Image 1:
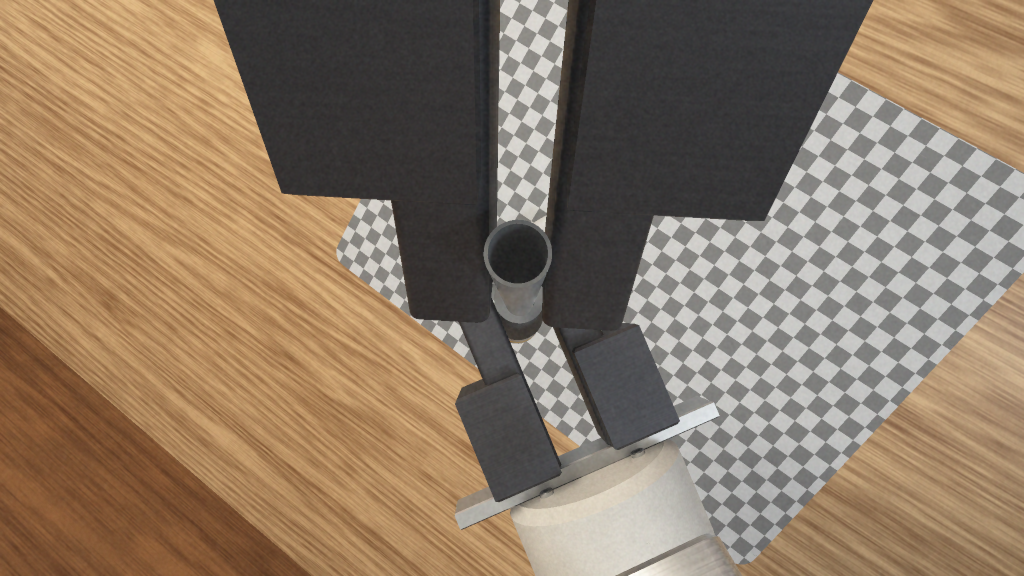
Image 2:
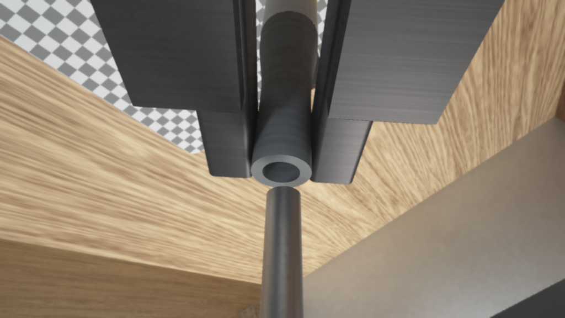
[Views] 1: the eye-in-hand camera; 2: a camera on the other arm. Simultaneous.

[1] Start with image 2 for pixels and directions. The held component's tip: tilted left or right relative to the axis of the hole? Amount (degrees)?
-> 2° left
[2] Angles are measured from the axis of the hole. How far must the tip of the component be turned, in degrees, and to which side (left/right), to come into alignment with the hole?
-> 2 degrees, right
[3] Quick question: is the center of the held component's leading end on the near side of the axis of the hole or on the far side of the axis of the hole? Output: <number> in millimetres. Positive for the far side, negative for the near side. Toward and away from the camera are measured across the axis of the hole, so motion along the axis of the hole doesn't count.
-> -2.1
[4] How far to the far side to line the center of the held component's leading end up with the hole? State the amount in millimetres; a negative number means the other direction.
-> +2.1
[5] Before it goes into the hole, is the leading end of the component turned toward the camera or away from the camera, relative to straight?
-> away
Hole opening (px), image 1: (519, 297)
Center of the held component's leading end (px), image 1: (519, 302)
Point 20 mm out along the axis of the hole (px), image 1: (520, 290)
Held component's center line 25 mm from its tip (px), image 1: (519, 296)
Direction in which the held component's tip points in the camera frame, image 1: [0.01, 0.08, 1.00]
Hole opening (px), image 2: (281, 172)
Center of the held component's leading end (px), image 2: (283, 195)
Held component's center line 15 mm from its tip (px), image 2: (282, 251)
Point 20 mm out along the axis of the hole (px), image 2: (277, 240)
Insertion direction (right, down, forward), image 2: [0.05, -0.81, 0.58]
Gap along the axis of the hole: 8.4 mm
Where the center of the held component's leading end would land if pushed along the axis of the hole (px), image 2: (285, 168)
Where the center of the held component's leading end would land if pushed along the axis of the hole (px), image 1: (519, 304)
